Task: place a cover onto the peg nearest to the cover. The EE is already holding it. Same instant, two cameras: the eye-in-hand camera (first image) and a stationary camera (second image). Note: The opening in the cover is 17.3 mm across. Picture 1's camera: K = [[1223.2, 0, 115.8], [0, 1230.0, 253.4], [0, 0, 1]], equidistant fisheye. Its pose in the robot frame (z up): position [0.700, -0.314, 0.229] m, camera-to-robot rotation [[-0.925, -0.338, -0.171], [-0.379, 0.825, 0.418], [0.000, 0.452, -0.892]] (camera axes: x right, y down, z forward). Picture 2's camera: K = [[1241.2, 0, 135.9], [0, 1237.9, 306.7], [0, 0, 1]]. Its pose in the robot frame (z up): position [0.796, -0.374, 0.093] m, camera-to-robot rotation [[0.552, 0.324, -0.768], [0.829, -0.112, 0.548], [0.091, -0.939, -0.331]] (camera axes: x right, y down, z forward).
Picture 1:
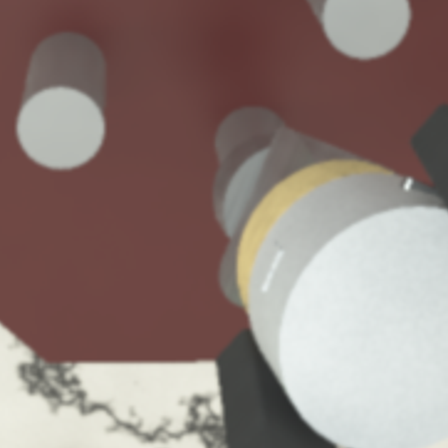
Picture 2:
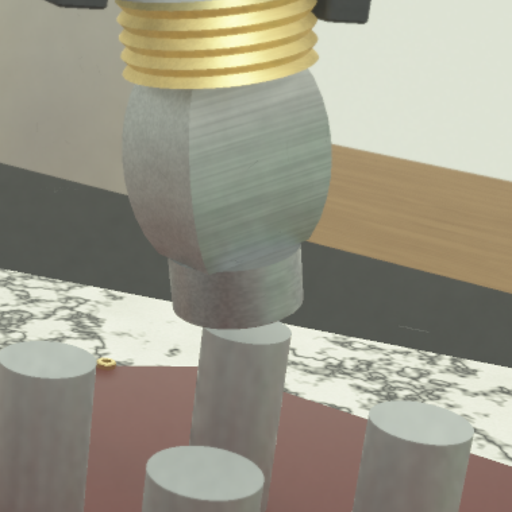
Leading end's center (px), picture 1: (272, 192)
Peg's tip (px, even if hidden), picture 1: (270, 209)
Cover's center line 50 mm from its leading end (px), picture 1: (353, 278)
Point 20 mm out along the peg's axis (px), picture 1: (283, 256)
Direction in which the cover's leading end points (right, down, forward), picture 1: [-0.12, -0.30, 0.95]
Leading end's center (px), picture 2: (237, 302)
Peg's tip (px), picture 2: (247, 327)
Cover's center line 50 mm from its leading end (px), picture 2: (216, 14)
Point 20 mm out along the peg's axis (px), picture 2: (261, 221)
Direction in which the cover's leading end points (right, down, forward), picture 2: [0.10, 0.91, 0.40]
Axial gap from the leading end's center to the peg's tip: 7 mm
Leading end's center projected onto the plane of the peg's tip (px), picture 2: (233, 337)
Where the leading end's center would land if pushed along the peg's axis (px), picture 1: (268, 178)
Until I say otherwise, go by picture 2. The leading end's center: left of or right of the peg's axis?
Left
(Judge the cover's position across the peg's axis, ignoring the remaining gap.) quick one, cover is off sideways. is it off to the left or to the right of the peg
to the left
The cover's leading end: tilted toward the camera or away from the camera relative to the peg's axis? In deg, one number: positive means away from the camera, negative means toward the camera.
5.4
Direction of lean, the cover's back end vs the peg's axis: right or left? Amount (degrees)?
Left, 10.4°
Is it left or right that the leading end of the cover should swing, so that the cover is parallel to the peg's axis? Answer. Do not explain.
Left
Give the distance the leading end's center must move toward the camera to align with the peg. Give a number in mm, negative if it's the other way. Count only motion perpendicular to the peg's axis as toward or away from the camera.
-6
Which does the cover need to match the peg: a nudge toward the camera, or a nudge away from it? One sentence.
It needs a nudge away from the camera.
